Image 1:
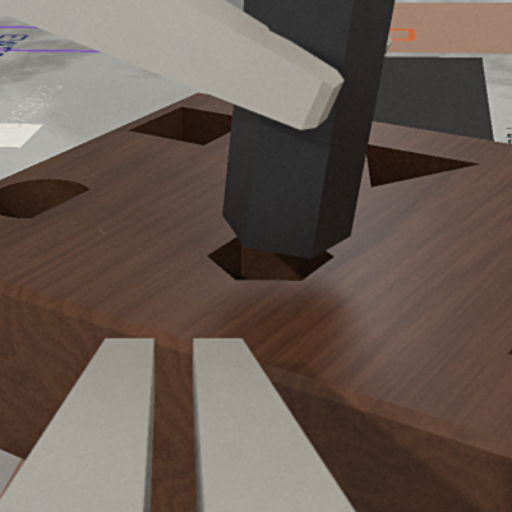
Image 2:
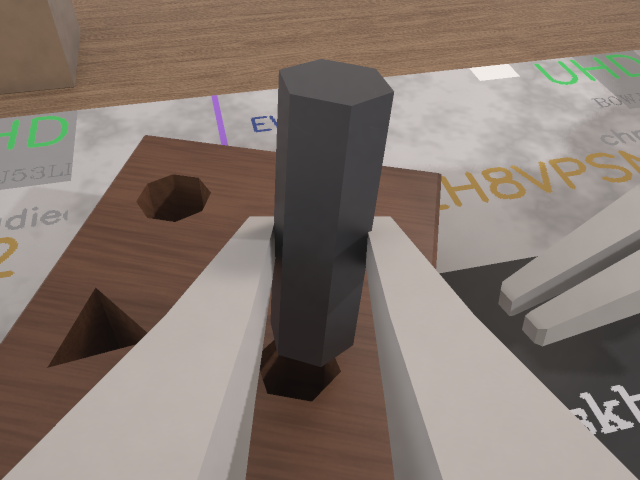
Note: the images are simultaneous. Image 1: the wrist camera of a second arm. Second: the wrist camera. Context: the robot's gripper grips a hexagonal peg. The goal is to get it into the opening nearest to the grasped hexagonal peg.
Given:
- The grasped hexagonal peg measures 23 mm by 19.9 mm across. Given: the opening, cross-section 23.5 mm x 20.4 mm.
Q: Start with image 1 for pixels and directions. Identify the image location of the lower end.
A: (285, 225)

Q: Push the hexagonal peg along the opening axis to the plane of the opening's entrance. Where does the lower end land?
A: (285, 267)

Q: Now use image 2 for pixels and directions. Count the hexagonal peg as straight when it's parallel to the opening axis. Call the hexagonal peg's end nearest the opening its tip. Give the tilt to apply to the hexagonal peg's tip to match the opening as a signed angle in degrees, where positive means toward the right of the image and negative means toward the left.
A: +3.3°

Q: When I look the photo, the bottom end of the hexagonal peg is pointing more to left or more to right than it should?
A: left

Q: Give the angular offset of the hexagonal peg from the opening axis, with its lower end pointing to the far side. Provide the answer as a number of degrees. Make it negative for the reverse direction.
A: -8.0

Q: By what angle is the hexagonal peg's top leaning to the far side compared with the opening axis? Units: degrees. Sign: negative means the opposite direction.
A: 8.0

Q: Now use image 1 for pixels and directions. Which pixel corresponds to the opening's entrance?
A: (270, 256)

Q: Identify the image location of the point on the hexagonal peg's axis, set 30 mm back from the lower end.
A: (309, 59)

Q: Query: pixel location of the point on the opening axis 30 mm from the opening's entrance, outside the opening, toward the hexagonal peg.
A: (271, 94)

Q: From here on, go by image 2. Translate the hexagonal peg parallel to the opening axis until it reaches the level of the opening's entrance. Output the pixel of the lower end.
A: (311, 350)

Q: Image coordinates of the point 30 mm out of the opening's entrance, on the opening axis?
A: (297, 292)

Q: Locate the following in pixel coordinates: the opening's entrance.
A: (297, 364)

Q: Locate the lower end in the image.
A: (311, 333)

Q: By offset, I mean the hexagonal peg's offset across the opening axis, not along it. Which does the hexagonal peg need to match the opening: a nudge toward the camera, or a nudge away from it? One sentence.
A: It needs a nudge toward the camera.

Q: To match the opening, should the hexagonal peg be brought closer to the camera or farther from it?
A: Closer

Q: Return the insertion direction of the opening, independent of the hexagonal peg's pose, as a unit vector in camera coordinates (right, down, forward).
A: [-0.02, 0.70, 0.71]

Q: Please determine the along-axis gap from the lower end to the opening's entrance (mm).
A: 8.1 mm

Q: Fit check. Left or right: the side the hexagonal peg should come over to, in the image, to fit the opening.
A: Left

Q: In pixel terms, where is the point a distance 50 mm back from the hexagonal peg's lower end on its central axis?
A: (327, 169)

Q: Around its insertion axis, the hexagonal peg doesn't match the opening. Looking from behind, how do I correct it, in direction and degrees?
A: Counter-clockwise by 6.8°

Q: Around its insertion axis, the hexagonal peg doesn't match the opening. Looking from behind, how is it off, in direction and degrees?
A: Clockwise by 6.8°
